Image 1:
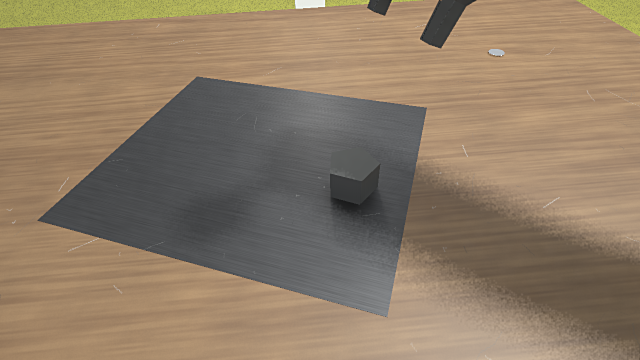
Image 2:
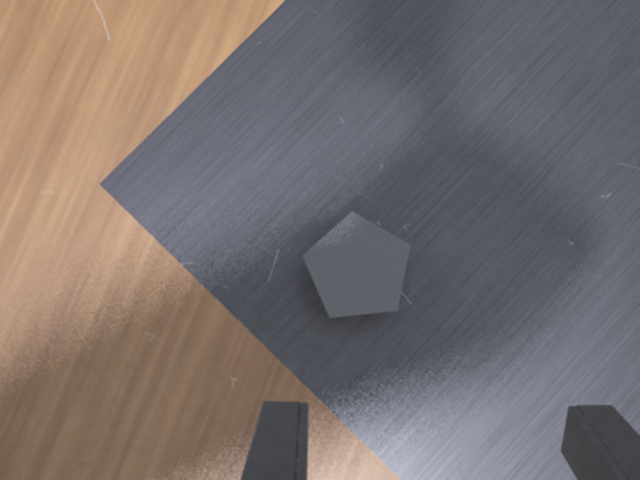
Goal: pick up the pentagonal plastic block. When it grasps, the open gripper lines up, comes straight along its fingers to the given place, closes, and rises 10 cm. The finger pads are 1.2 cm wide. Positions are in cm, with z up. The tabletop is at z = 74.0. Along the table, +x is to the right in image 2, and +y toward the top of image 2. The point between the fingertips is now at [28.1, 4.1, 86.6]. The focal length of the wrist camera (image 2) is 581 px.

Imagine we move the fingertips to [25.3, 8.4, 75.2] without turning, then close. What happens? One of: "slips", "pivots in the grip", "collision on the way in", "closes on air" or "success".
collision on the way in
